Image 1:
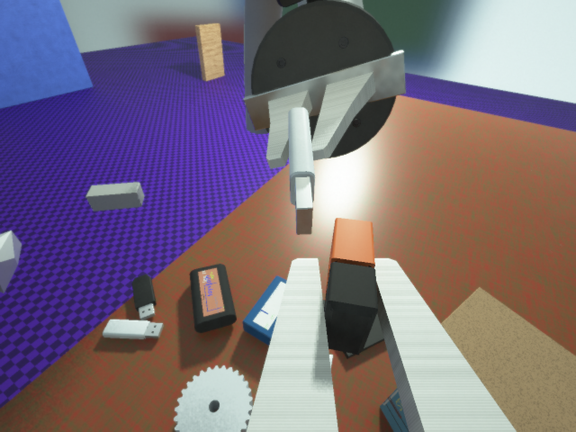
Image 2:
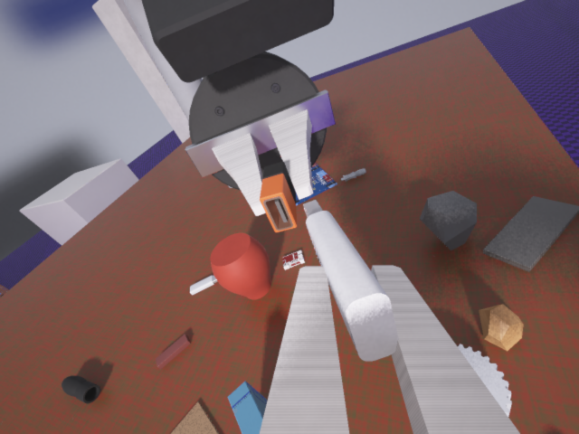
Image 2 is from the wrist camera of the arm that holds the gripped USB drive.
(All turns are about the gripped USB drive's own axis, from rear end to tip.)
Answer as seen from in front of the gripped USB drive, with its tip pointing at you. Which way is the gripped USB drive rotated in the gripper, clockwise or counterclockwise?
clockwise
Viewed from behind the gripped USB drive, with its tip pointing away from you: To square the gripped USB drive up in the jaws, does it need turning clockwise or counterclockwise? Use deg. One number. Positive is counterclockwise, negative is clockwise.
-18
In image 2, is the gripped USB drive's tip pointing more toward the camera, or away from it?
away
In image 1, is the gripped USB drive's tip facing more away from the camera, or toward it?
toward
